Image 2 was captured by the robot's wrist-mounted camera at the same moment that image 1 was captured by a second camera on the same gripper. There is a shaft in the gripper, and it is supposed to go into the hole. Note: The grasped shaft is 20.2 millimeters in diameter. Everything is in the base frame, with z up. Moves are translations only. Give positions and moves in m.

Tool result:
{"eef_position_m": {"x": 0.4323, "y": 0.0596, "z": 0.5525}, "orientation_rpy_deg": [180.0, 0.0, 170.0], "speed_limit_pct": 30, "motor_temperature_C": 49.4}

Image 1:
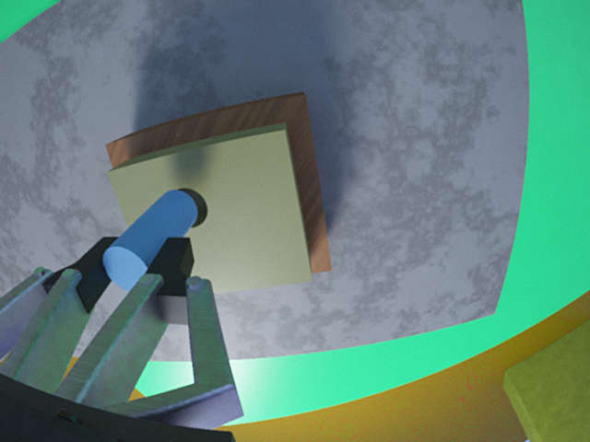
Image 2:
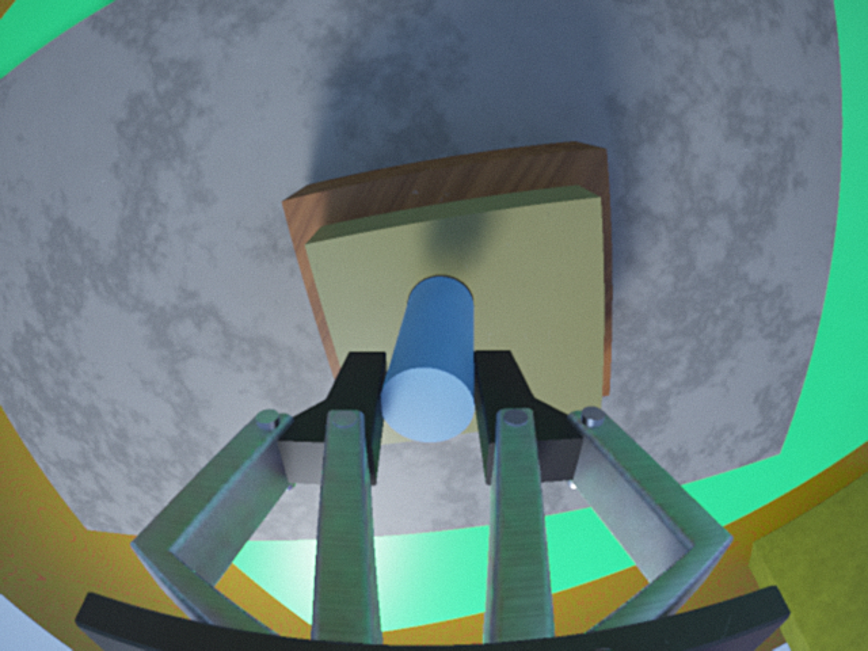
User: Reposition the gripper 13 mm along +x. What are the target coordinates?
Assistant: {"x": 0.4453, "y": 0.0596, "z": 0.5525}
